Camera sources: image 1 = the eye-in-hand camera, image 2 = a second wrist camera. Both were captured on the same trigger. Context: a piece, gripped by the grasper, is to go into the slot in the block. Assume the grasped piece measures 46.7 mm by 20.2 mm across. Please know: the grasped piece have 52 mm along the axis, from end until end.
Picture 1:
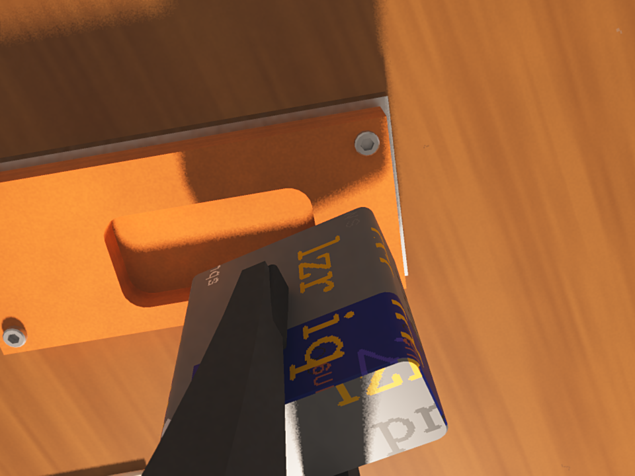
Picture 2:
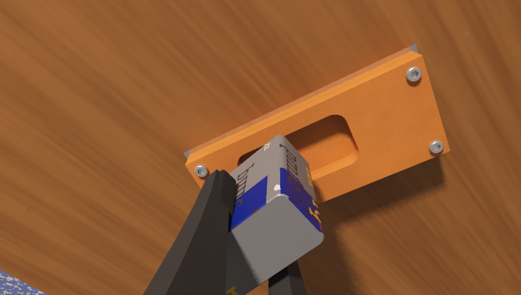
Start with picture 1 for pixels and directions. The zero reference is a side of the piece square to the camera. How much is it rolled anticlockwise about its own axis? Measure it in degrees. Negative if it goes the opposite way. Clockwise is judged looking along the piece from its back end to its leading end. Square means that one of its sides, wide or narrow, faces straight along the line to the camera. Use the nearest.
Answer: 22.2
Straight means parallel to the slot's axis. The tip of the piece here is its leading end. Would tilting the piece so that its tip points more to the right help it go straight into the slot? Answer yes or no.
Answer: yes
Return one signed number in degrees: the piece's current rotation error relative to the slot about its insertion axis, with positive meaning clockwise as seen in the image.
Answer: -14.8
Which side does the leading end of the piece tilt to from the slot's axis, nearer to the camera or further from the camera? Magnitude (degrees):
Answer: Nearer, 5.4°
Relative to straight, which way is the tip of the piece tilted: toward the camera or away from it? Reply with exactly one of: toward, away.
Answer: toward
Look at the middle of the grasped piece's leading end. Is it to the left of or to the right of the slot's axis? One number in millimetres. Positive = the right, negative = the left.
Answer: 20.2
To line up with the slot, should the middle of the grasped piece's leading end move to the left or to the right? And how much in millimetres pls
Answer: Left, 20.2 mm
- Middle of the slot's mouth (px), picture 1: (214,250)
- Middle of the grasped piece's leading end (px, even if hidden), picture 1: (294,273)
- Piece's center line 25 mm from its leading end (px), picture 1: (298,340)
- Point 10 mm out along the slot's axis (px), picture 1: (210,268)
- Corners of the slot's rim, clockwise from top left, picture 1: (97,220), (308,184), (324,278), (128,310)
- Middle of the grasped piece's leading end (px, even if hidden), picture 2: (254,182)
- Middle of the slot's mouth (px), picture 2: (297,159)
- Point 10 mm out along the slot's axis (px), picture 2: (299,170)
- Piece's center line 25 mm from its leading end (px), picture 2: (250,212)
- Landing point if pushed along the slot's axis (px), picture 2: (254,169)
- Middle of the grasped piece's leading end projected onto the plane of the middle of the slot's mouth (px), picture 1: (293,252)
